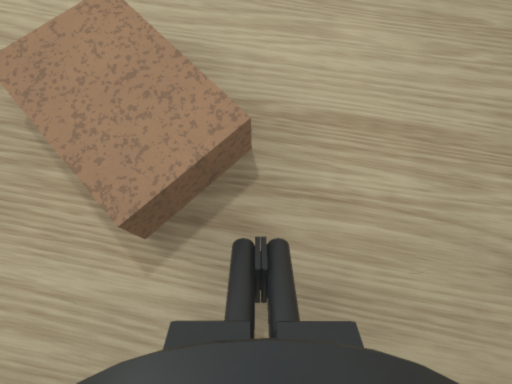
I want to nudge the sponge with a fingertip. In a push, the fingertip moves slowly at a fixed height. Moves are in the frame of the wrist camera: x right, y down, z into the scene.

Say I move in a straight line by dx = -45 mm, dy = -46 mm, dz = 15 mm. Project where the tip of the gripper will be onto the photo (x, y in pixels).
(151, 134)

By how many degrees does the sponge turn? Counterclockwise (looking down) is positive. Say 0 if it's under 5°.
0

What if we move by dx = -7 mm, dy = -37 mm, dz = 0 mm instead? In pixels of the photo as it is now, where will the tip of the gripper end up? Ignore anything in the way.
(240, 150)
